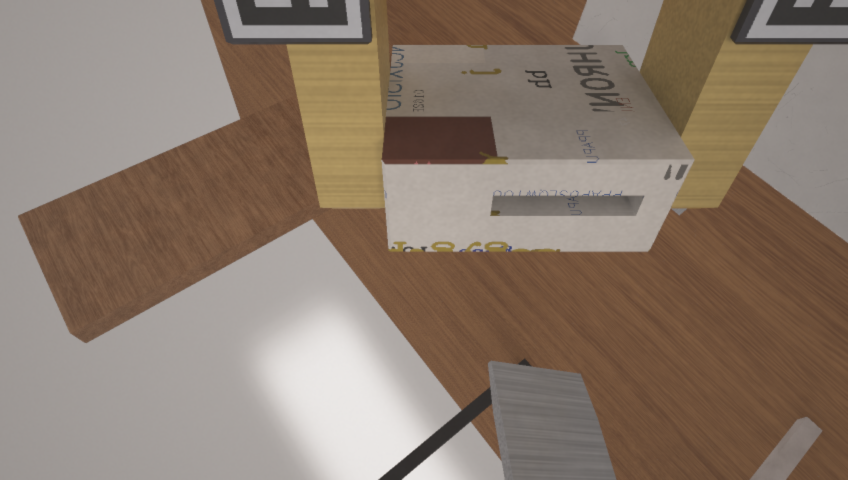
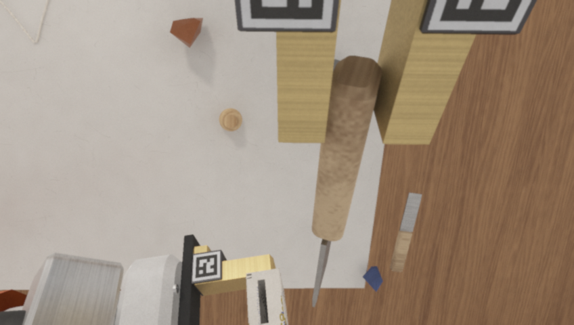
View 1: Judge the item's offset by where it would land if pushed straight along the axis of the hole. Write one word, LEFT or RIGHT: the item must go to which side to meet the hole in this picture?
RIGHT

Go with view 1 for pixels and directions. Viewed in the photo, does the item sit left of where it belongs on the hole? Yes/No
Yes

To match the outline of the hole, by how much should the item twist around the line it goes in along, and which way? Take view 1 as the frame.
Anticlockwise, 26°.

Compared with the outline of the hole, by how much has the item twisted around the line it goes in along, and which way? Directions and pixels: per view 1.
Clockwise, 26°.

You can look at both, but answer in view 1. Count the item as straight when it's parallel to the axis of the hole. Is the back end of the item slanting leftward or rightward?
It slants rightward.

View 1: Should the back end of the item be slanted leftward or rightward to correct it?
It should be slanted leftward.

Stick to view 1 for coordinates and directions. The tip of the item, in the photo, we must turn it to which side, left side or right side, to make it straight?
right

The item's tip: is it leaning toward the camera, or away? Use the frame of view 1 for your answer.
toward

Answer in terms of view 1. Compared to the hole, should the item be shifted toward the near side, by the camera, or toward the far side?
Toward the near side, 26.3 mm.

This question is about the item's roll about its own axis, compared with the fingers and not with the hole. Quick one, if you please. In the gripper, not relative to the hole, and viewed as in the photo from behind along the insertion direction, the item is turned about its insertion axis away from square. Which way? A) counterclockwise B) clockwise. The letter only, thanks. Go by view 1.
B
